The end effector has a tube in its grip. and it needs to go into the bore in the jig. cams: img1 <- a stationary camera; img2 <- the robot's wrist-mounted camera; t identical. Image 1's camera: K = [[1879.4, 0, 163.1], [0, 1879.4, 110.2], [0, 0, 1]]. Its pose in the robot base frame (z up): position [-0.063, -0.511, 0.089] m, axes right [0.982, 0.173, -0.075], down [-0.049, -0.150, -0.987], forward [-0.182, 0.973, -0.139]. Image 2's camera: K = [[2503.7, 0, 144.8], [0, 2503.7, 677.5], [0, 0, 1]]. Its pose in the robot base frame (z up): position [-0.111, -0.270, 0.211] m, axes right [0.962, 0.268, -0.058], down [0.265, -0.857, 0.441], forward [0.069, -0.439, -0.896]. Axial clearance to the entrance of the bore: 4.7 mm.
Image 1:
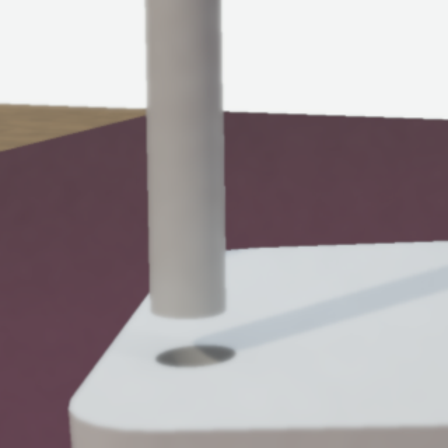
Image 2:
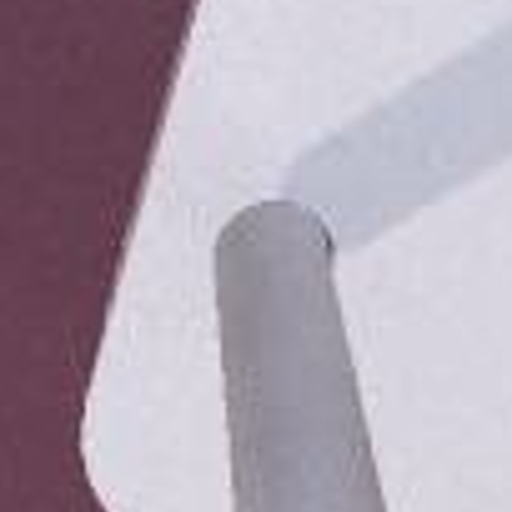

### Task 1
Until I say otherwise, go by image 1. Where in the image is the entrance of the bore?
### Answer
[195, 356]
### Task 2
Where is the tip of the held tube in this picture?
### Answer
[188, 310]
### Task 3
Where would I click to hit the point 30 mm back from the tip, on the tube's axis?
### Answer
[183, 28]
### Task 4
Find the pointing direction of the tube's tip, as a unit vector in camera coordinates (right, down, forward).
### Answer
[0.02, 0.99, 0.13]
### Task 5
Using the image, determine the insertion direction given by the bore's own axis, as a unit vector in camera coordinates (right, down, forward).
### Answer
[0.08, 0.99, 0.14]
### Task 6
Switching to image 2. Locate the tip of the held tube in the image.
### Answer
[270, 258]
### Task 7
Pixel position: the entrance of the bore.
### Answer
[274, 258]
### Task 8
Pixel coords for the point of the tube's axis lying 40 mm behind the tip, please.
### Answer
[302, 467]
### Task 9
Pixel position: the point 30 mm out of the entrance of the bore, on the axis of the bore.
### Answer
[269, 401]
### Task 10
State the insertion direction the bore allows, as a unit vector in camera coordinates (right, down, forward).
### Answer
[0.06, -0.44, 0.90]
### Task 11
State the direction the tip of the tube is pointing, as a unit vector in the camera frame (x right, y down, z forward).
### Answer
[0.00, -0.44, 0.90]
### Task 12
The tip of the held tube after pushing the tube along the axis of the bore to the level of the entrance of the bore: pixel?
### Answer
[271, 239]
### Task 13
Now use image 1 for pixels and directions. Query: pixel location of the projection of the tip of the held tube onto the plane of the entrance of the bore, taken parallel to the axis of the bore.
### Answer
[191, 352]
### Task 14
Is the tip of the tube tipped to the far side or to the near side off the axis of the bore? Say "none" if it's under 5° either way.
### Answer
none
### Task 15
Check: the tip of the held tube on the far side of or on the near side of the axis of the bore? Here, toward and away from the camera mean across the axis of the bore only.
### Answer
far side
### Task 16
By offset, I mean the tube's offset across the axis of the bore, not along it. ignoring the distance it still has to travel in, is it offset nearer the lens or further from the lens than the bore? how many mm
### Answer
further from the lens, 1.4 mm
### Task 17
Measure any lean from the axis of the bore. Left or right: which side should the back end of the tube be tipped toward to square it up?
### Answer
Left
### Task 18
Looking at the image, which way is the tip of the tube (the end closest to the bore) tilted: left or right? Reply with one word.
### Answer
left
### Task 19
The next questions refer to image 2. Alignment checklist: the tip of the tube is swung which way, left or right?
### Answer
left
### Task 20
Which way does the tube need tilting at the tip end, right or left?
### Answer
Right
